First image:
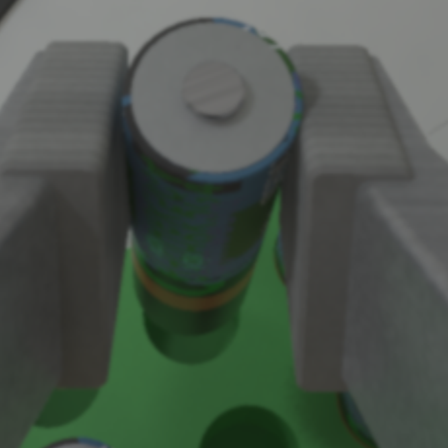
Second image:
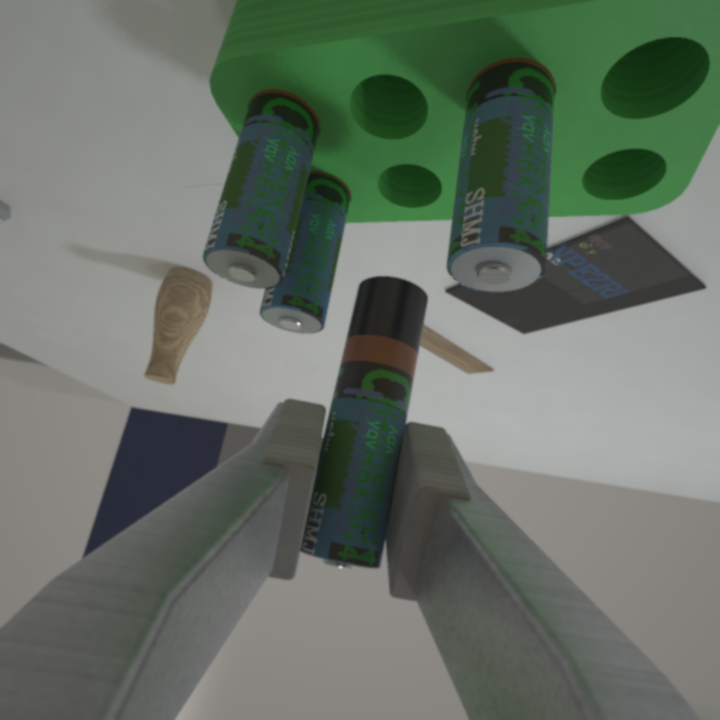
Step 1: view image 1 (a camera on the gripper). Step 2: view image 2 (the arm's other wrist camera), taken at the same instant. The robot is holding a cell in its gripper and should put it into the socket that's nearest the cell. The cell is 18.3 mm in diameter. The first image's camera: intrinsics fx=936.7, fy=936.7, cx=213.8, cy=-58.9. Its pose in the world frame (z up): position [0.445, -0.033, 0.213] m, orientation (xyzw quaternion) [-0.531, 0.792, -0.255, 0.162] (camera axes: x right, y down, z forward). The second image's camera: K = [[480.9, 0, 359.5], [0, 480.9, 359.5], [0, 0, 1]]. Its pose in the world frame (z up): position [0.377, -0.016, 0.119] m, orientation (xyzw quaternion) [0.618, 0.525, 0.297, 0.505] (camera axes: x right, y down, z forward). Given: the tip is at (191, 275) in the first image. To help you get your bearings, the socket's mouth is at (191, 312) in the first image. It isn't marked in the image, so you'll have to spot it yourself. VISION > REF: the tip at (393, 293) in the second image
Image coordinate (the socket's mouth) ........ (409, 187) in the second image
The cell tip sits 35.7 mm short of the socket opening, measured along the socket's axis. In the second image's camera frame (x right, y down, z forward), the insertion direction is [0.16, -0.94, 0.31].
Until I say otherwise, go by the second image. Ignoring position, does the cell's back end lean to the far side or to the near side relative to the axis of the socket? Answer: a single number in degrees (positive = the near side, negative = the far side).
0
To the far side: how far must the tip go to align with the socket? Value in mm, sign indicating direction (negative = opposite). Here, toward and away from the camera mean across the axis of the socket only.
3.1
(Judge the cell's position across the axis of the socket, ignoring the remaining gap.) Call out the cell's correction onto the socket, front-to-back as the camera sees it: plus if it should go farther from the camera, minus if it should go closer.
+3.1 mm
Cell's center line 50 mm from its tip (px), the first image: (206, 151)
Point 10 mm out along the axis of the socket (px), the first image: (191, 298)
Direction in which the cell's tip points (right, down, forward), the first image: [-0.05, 0.57, 0.82]
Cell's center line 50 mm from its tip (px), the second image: (352, 489)
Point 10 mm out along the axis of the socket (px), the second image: (404, 216)
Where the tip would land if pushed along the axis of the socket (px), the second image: (411, 180)
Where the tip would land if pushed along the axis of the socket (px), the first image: (192, 329)
